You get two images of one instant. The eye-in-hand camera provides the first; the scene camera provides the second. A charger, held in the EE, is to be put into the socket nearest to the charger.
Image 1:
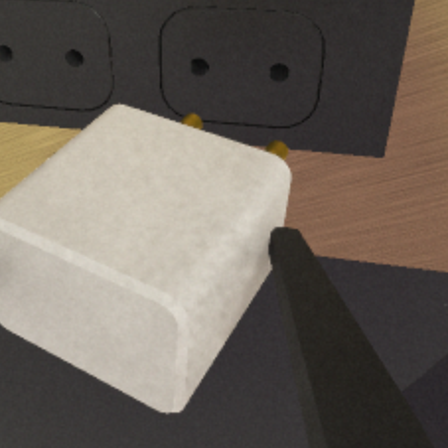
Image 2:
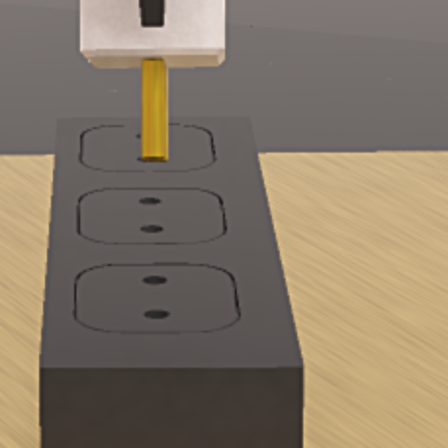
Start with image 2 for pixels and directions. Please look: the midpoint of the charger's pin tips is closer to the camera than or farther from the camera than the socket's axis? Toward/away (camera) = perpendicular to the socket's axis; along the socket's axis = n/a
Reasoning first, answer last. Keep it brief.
Image 2: leading end at (155, 161), socket at (155, 296)
Image 1: leading end at (235, 134), socket at (238, 69)
Let g be the gap along the axis, d the offset away from image 2's camera, and s the offset to the right in image 2
s ≈ -0.1 mm
In image 2 it looks 25.3 mm out along the axis: 0.94 g + 0.34 d = 25.3
In image 1 it looks 2.6 mm across the axis (right is positive): -0.99 d - 0.16 s = 2.6
Solving: g = 27.9 mm, d = -2.6 mm
Answer: Closer

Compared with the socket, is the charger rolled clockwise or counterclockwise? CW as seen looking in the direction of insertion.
Clockwise

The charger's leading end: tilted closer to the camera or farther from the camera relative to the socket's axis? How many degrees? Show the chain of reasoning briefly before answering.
If it were straight, the charger would be seen about 73° from end-on
It's seen about 91° from end-on
Its back end leans 91 - 73 = 18° farther from the camera, so its leading end points closer to the camera
Answer: Closer, 18°
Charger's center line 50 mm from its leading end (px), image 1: (99, 289)
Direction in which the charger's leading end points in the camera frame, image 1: [0.53, -0.51, 0.68]
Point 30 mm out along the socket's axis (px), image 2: (155, 146)
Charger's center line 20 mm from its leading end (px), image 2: (154, 53)
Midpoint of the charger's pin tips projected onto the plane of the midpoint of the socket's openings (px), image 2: (154, 301)
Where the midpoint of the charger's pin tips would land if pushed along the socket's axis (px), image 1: (249, 71)
